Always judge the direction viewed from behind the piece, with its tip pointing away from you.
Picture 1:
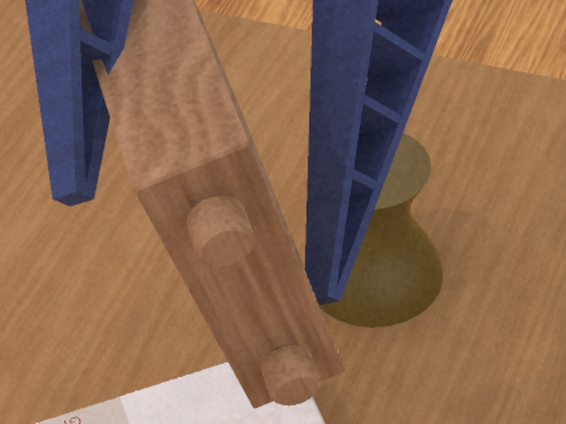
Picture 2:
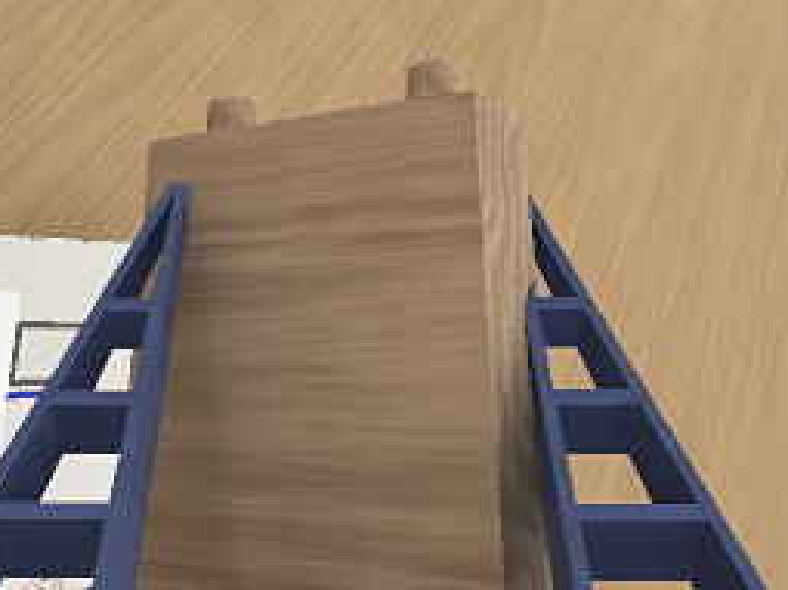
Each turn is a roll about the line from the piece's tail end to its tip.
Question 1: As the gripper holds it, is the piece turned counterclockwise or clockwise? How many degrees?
counterclockwise, 31.0°
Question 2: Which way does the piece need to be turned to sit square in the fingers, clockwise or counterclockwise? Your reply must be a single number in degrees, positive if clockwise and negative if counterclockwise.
31.0
